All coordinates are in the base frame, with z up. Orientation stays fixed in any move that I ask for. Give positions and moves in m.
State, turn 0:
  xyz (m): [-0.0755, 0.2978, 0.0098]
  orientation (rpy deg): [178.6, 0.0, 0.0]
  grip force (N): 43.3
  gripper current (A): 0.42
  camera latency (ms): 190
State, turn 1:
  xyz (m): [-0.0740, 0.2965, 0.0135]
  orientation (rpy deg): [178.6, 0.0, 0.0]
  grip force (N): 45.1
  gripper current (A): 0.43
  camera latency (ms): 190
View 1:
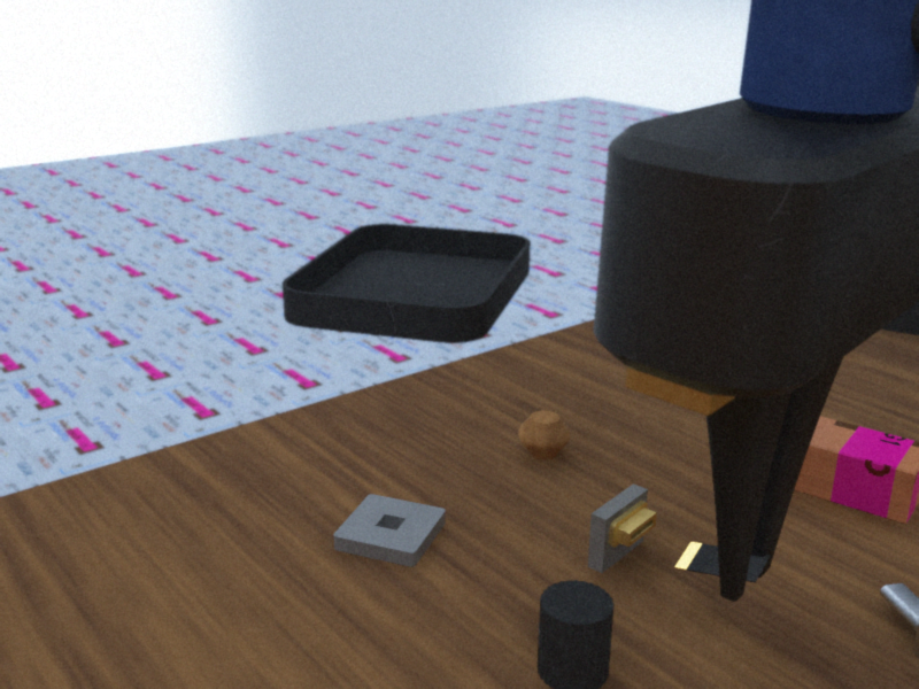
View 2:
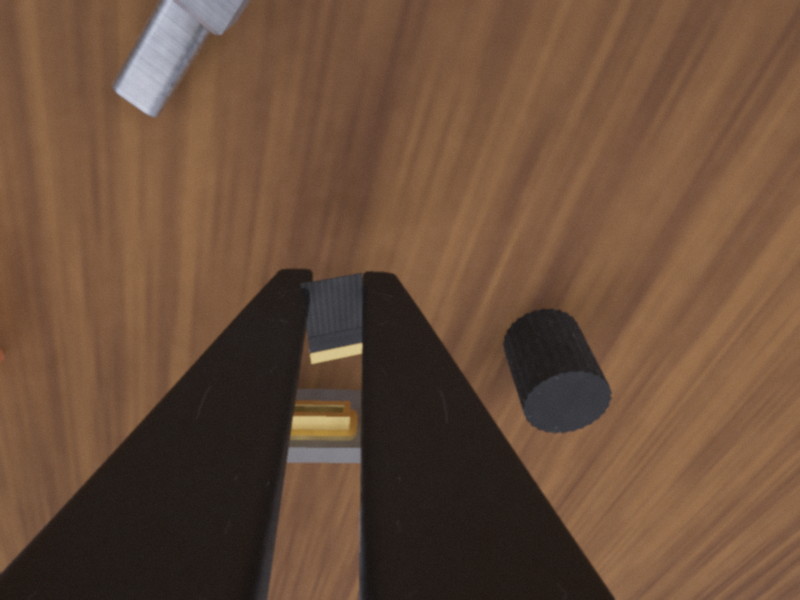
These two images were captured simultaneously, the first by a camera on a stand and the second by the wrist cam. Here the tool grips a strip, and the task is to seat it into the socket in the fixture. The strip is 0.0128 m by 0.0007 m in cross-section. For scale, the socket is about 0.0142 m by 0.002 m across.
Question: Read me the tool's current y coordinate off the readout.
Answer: 0.2965
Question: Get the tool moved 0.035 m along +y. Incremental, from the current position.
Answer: [0.0000, 0.0350, 0.0000]
